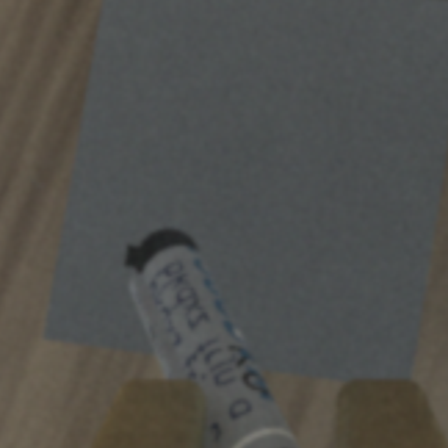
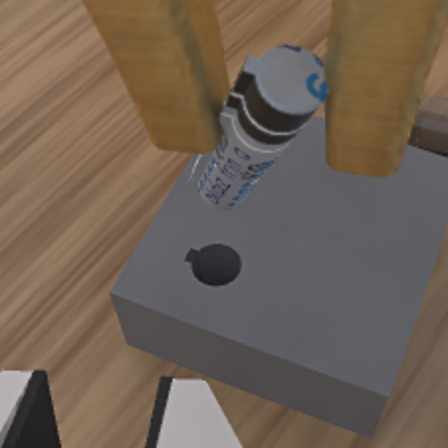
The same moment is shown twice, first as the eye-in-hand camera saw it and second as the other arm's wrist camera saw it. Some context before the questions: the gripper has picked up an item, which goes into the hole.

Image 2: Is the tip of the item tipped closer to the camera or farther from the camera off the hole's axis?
farther

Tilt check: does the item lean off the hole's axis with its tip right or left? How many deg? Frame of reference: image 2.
10° left

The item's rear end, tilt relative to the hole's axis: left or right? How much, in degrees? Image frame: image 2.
10° right

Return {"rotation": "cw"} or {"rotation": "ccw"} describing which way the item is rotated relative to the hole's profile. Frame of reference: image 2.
{"rotation": "ccw"}

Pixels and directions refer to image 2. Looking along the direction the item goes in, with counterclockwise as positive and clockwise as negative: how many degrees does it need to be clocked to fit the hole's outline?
-10°

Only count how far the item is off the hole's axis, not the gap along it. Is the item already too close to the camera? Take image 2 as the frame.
No
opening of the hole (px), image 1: [167, 261]
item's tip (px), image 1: [172, 273]
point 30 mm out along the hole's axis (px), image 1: [165, 349]
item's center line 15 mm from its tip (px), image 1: [211, 357]
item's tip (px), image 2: [222, 185]
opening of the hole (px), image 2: [216, 264]
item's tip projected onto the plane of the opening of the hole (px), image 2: [225, 246]
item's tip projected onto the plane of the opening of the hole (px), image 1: [172, 230]
